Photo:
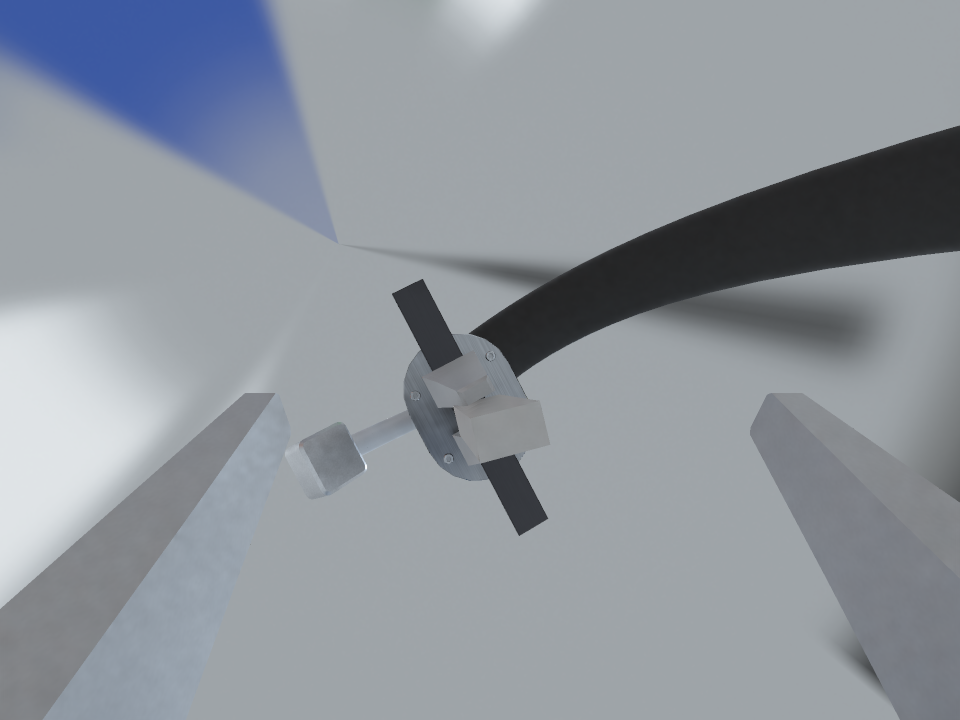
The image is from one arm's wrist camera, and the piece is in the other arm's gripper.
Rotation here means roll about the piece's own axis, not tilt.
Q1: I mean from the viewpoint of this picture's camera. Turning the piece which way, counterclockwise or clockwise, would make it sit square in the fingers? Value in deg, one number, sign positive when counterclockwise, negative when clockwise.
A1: 14
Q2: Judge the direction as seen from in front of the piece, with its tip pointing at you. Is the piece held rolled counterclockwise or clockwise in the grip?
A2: clockwise
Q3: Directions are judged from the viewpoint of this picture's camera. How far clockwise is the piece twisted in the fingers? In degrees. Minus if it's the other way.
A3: 14
